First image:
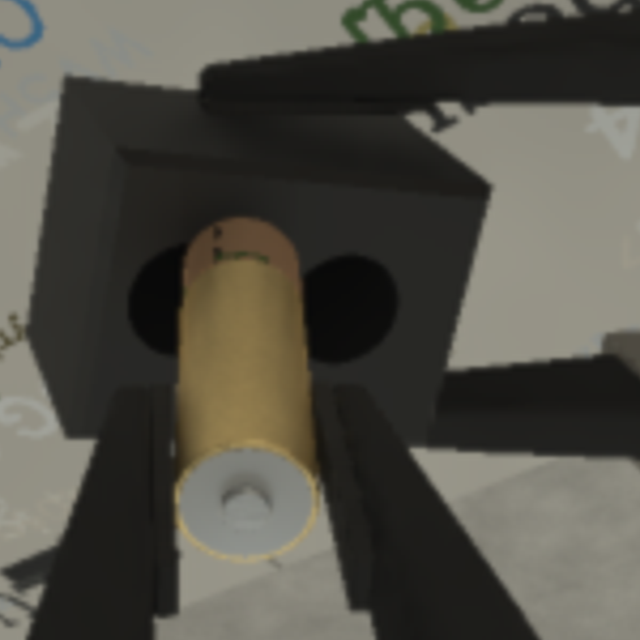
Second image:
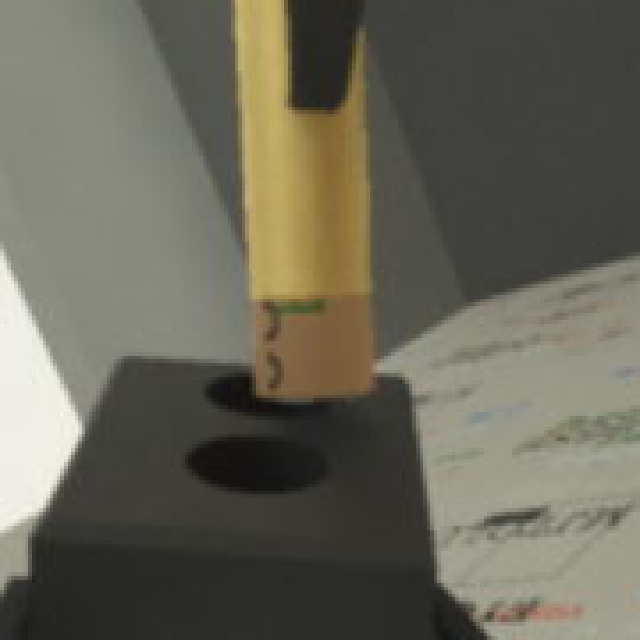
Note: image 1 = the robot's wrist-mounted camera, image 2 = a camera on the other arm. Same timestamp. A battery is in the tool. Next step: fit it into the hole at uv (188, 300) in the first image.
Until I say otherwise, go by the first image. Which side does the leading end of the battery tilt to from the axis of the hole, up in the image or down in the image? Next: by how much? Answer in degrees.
up, 3°
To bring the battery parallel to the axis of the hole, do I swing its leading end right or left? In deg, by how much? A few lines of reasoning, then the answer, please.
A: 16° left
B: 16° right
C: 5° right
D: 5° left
Leading end at (241, 268)
50 mm back along its center line: (246, 504)
If it were straight, that would be at (389, 462)
The difference has a component of 138.4 px left
At about 9.94 px/mm, that's 138.4 / 9.94 = 13.9 mm
Its rear end leans asin(13.9 / 50) = 16° that way, so its leading end points right
Answer: A
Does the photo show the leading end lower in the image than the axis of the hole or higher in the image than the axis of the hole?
higher
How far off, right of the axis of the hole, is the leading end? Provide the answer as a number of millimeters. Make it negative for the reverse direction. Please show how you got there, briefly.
Leading end at (241, 268), hole at (188, 300)
Gap along the axis ≈ 2.5 mm
Pushed straight in, it lands at (236, 260)
Its miss has a component of 49.0 px right
Scale that way ≈ 7.66 px/mm
Offset = 49.0 / 7.66 = 6.4 mm
Answer: 6.4
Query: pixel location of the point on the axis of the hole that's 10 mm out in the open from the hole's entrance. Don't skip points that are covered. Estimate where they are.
(209, 333)
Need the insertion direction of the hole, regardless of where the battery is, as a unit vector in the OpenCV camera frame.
[-0.34, -0.39, 0.86]
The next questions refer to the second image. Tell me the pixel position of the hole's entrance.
(267, 394)
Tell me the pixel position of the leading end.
(315, 393)
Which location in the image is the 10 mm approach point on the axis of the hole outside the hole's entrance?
(272, 317)
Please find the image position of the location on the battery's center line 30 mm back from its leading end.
(303, 136)
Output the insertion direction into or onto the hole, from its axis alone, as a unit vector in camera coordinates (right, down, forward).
[-0.06, 0.90, 0.43]
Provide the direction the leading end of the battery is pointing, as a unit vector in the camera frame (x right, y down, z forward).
[0.05, 0.98, 0.18]
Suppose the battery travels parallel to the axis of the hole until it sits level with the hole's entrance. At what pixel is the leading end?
(313, 413)
